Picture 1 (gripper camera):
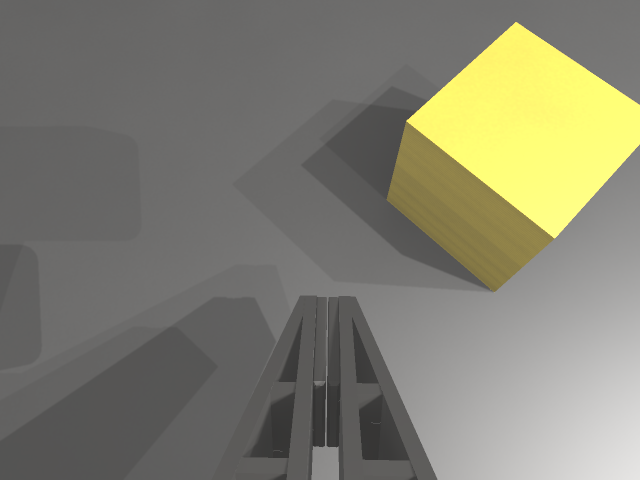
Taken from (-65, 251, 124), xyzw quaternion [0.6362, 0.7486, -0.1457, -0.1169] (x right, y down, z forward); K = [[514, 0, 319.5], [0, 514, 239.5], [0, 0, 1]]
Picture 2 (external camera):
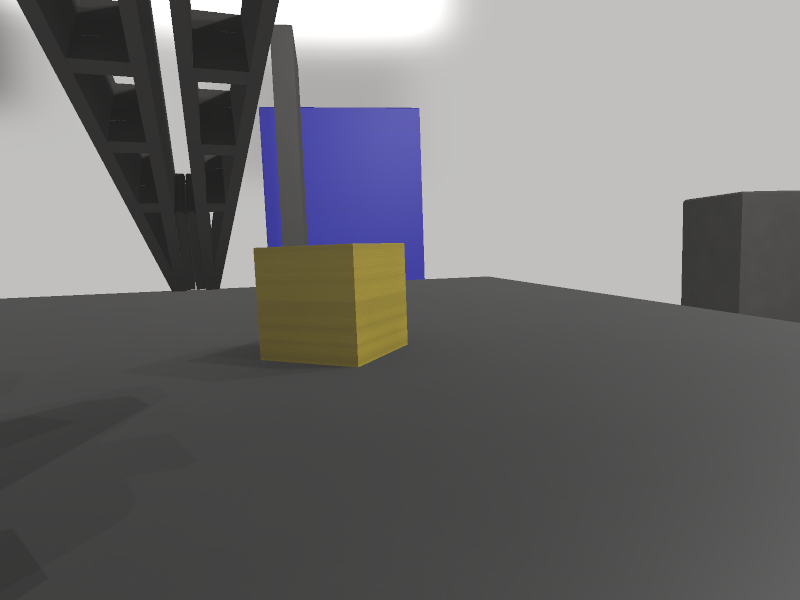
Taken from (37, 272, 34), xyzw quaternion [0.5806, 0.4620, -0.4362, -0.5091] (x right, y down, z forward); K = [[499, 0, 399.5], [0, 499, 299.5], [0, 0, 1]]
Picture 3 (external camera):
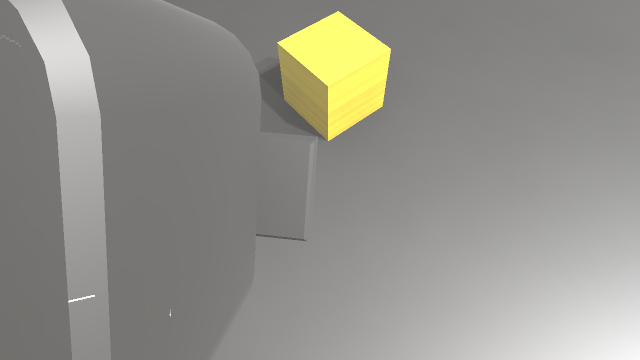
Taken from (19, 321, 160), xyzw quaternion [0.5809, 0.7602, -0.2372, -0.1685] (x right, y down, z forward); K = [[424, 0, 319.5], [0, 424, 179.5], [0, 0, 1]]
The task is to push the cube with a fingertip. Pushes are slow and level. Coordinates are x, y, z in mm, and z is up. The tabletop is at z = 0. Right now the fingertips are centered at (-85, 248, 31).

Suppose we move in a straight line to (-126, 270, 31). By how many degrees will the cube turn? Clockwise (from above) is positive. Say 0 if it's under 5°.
15
